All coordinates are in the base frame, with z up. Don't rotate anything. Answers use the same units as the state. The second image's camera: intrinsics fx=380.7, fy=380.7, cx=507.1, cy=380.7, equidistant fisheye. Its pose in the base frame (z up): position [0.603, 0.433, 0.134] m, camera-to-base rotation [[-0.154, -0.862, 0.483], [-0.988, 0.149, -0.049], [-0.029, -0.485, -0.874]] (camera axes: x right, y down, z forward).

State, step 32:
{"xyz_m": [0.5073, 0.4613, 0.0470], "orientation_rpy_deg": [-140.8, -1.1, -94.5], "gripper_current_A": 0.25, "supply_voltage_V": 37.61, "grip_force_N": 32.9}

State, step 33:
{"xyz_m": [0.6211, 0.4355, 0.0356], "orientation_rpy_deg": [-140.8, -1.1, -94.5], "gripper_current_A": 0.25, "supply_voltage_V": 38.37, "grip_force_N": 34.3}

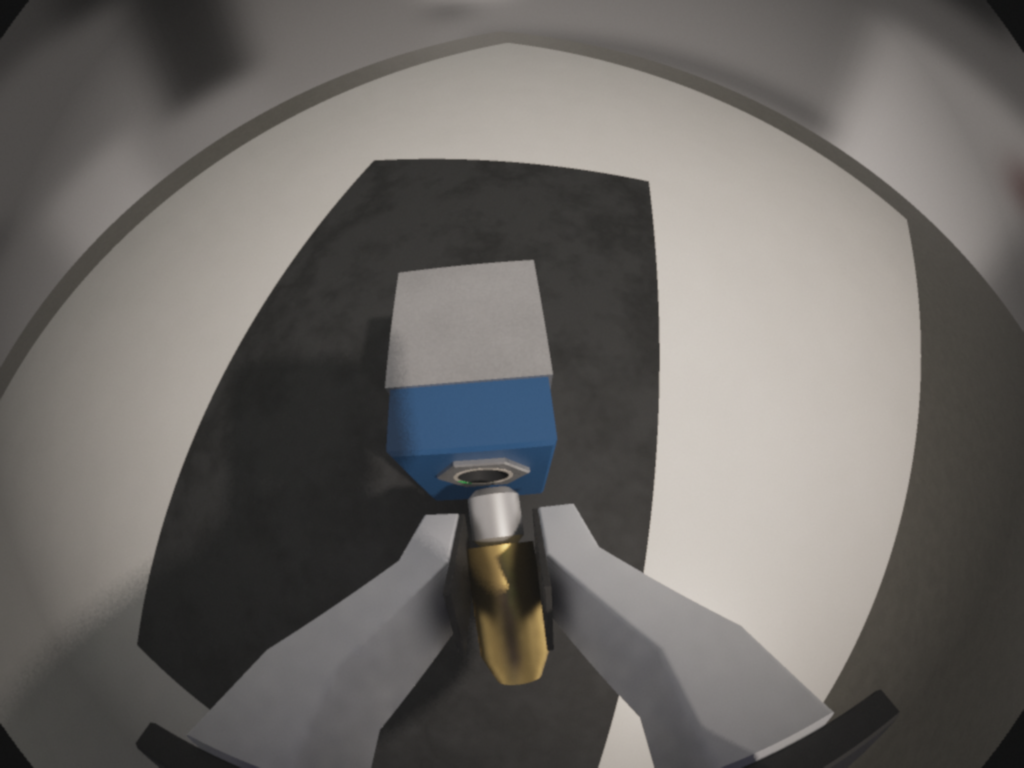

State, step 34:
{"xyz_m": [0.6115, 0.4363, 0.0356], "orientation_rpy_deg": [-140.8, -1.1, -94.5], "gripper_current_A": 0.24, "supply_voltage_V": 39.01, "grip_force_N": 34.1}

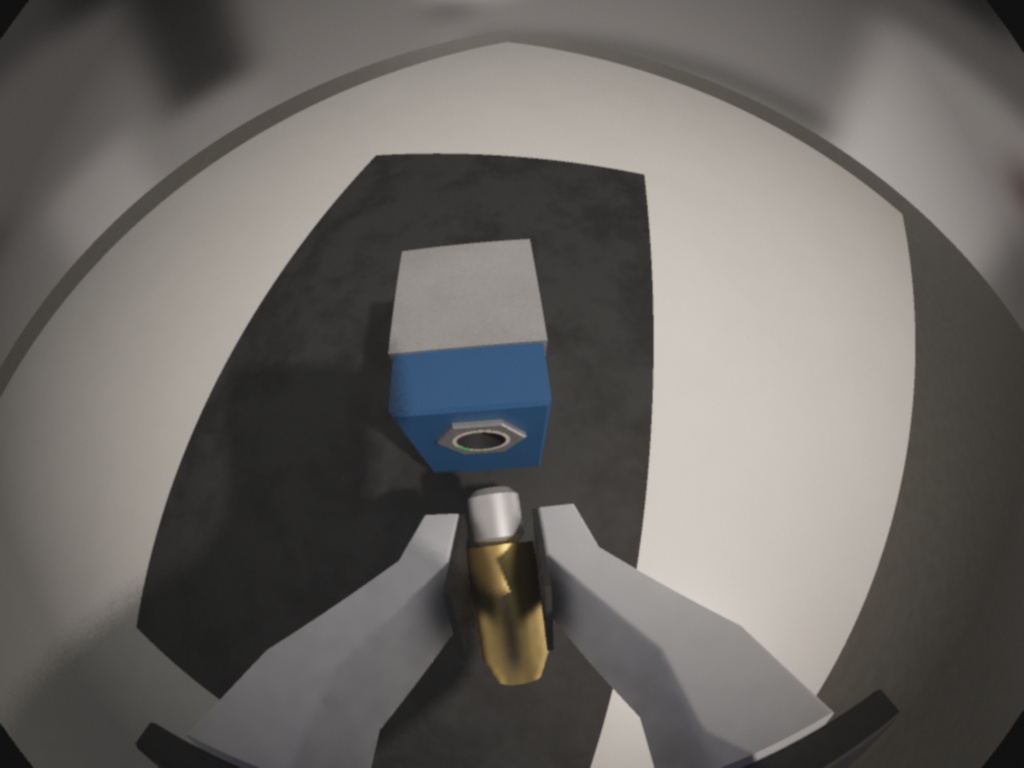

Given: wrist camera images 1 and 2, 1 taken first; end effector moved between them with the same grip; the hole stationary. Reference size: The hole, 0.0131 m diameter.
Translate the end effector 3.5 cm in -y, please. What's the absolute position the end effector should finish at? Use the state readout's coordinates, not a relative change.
[0.6115, 0.4013, 0.0356]
